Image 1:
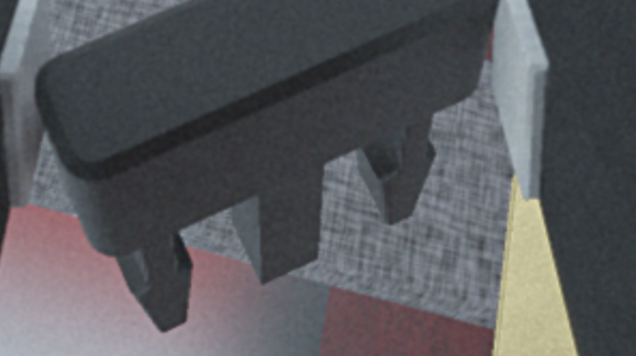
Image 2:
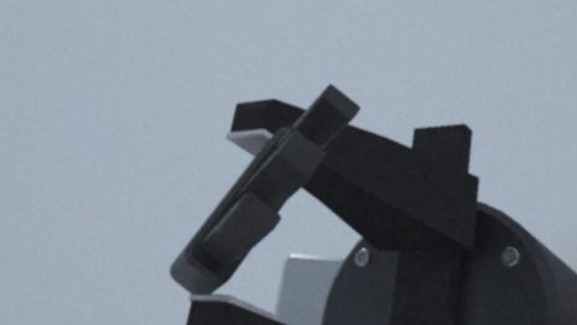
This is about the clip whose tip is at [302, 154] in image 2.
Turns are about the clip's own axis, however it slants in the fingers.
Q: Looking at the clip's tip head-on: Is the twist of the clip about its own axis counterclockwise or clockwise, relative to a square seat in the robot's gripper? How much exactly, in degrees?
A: Clockwise, 24°

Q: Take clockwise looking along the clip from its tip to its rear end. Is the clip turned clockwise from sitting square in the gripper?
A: Yes

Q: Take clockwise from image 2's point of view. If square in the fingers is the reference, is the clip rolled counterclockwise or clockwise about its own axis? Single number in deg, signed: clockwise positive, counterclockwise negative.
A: +24

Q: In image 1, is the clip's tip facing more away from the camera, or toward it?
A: Away
